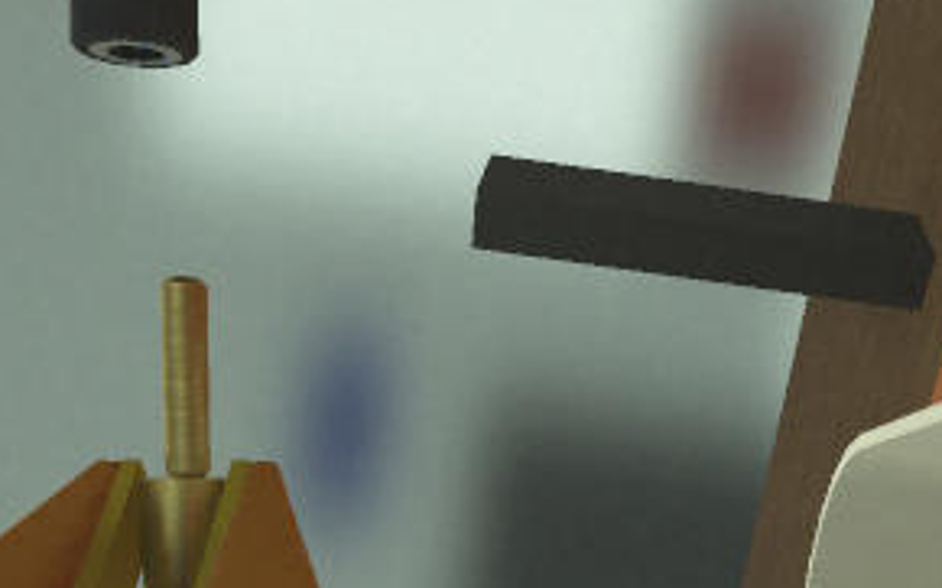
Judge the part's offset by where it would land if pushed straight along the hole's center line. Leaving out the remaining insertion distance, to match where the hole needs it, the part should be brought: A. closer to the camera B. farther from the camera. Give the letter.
A
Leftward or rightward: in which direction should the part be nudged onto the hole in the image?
Leftward
